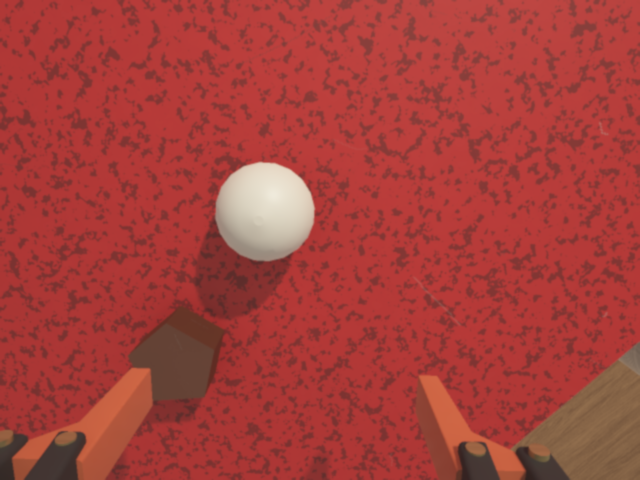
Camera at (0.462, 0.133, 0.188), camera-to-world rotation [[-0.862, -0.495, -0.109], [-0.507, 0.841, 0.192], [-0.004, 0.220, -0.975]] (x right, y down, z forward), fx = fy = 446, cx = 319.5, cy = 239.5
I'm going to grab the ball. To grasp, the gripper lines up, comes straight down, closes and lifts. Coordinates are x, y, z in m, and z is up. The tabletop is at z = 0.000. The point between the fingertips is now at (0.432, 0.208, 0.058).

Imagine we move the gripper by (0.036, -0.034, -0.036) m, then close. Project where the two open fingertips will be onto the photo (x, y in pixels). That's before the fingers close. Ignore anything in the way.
(140, 222) and (367, 228)

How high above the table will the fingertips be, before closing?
0.022 m

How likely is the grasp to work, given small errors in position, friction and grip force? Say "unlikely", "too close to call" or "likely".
likely
